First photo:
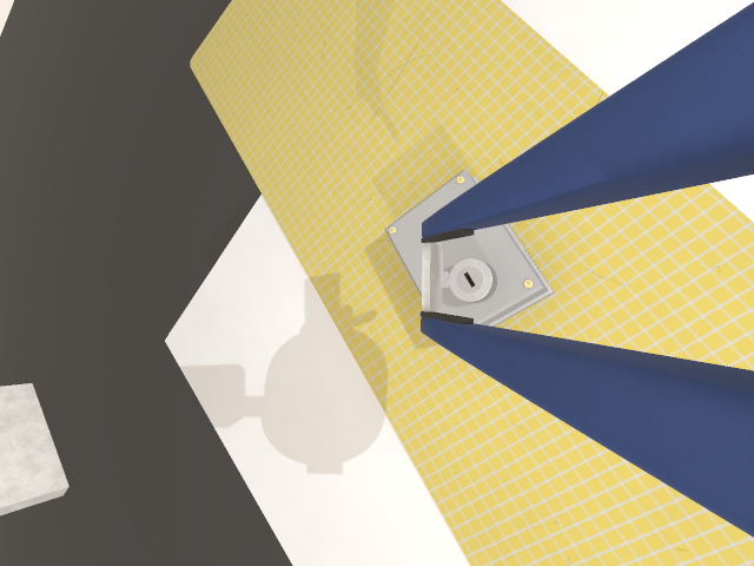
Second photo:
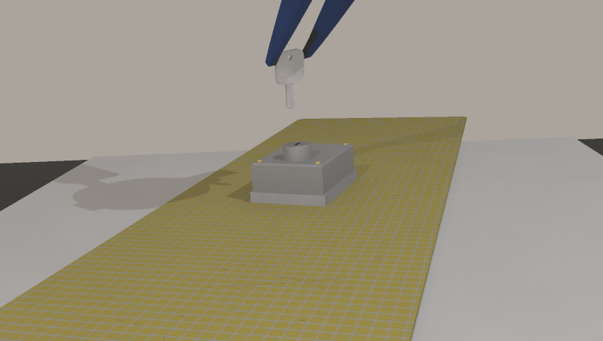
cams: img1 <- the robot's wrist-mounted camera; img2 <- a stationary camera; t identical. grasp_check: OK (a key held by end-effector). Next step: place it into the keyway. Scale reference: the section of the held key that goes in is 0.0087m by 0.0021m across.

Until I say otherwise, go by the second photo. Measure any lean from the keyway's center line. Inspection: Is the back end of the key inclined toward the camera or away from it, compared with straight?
The back end is inclined 11° toward the camera.
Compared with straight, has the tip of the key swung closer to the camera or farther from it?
farther
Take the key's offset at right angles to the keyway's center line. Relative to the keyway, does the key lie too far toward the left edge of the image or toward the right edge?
It lies too far toward the left edge.
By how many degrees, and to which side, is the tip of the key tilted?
2° to the left
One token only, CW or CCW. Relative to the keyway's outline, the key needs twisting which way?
CCW
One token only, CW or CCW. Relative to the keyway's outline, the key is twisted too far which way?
CW
